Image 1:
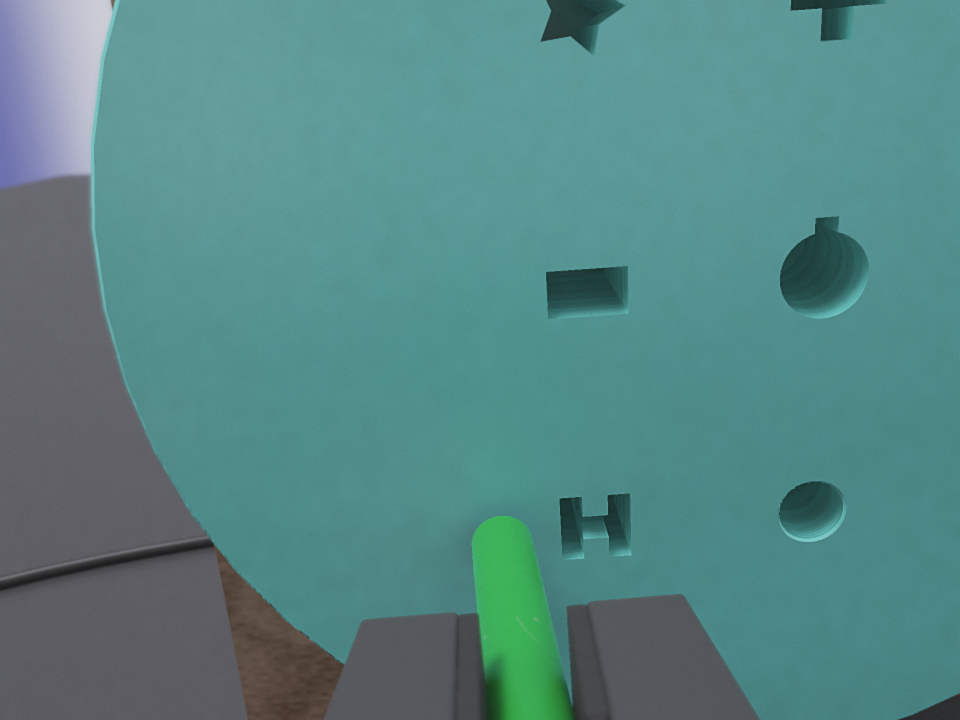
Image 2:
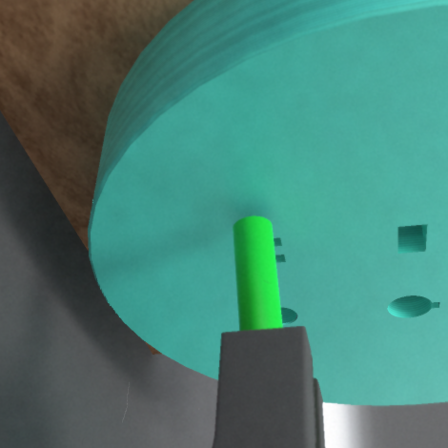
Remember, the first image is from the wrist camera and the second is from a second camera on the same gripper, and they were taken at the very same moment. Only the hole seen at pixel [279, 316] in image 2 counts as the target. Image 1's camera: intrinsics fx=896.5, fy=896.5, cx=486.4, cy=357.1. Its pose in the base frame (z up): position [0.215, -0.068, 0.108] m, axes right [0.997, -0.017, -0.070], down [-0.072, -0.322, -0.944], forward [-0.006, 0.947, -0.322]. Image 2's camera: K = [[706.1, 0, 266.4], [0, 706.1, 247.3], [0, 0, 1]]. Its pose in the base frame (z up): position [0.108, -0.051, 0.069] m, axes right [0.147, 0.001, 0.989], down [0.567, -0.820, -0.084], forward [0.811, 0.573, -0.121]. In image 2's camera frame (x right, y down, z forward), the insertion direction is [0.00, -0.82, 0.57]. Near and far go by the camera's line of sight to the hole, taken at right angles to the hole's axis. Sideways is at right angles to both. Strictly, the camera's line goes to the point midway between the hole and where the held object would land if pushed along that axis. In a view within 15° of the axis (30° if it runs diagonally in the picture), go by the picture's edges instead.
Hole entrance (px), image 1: (811, 511)
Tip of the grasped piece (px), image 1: (502, 544)
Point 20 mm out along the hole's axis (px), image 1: (880, 604)
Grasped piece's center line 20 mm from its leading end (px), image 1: (516, 631)
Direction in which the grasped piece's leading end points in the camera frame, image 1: [-0.06, -0.24, 0.97]
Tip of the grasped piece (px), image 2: (252, 227)
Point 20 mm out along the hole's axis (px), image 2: (280, 395)
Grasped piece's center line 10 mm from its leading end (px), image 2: (256, 272)
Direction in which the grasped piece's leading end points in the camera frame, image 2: [-0.08, -0.83, 0.54]
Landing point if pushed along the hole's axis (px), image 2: (252, 217)
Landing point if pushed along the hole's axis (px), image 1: (501, 533)
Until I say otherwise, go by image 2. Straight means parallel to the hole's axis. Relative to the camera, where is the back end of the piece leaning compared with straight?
Away from the camera
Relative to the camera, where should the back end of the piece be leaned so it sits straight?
Toward the camera
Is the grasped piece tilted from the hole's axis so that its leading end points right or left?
Left
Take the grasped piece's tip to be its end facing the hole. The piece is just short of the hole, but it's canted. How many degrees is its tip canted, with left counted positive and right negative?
+5°
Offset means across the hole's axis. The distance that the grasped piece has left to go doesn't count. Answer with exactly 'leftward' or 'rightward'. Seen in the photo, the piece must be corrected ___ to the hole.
rightward
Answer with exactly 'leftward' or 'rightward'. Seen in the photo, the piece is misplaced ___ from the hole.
leftward
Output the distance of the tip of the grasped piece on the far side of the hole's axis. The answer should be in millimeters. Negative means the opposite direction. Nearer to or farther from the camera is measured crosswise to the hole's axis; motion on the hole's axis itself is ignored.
-38.7
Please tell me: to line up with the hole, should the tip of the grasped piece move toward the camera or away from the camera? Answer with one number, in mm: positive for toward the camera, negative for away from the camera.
-38.7
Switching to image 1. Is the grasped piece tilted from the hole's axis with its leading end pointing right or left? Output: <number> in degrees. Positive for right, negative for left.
-4
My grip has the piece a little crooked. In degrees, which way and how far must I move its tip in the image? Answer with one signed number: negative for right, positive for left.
-4°
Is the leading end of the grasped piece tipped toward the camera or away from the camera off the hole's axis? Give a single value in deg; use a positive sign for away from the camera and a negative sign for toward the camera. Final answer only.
3
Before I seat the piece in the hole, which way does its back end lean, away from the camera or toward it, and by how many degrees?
Toward the camera, by 3 degrees.
